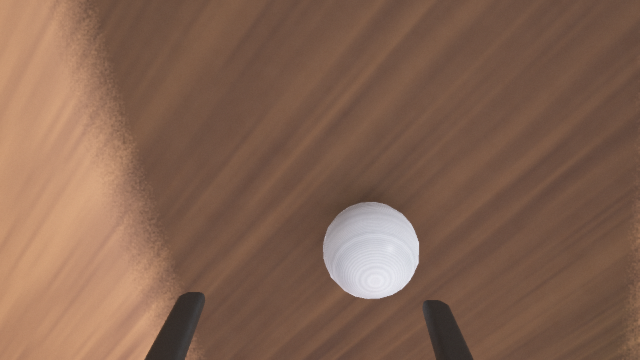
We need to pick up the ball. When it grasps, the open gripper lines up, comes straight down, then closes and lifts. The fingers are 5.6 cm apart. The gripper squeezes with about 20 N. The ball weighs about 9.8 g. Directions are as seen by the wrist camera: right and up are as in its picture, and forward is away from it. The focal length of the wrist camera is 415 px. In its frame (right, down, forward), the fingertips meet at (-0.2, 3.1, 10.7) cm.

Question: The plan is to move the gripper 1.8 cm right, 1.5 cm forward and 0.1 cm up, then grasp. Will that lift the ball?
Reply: No.

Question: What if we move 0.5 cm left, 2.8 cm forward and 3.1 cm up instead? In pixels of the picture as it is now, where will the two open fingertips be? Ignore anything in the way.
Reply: (213, 178) and (386, 184)

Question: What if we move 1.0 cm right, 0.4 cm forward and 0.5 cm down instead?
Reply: (245, 312) and (455, 319)

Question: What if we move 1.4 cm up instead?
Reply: (204, 243) and (422, 250)

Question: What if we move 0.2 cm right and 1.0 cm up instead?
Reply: (211, 260) and (429, 268)

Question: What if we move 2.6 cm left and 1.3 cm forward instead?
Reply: (125, 285) and (319, 291)
